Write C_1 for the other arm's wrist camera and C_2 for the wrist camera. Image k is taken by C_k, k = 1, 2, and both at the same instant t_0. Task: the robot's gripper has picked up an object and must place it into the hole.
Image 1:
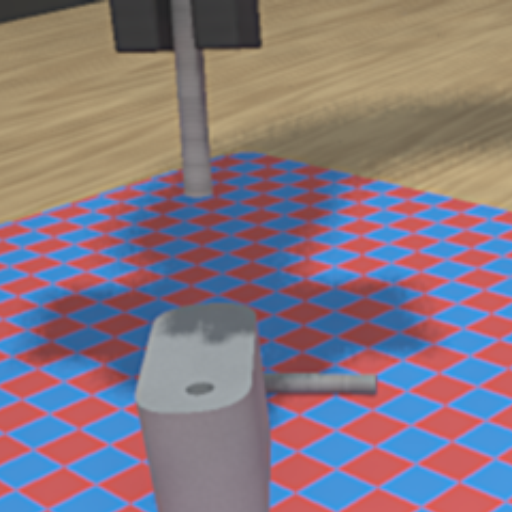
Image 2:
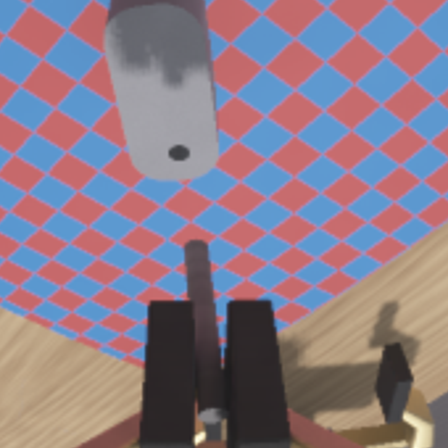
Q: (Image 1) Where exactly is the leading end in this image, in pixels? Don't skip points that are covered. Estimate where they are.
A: x=198, y=193
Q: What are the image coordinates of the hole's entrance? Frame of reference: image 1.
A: x=199, y=388
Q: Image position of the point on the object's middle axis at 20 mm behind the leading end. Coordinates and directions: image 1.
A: x=190, y=78
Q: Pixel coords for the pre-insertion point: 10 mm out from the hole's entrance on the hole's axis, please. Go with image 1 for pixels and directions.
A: x=192, y=342
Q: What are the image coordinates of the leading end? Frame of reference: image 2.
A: x=195, y=247
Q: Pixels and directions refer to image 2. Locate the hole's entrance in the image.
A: x=179, y=153
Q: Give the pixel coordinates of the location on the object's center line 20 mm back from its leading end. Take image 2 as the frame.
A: x=203, y=323
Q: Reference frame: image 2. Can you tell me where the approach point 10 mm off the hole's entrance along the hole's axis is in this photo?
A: x=178, y=180
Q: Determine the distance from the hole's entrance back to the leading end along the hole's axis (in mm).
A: 37
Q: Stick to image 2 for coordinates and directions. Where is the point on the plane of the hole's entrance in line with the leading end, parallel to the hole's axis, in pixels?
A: x=194, y=133
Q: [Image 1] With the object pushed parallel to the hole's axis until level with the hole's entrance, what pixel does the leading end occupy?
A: x=224, y=373
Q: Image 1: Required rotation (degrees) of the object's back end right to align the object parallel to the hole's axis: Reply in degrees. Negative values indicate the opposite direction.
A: -5
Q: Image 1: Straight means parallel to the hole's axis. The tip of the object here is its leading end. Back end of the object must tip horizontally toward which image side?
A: Left
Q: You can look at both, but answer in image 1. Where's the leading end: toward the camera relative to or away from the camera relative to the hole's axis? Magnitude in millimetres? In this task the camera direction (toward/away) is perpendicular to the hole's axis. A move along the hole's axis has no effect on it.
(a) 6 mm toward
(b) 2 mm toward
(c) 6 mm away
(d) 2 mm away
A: c
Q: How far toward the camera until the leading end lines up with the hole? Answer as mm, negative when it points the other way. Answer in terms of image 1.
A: 6
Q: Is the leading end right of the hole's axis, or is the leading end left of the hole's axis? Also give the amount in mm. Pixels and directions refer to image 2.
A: 4 mm right
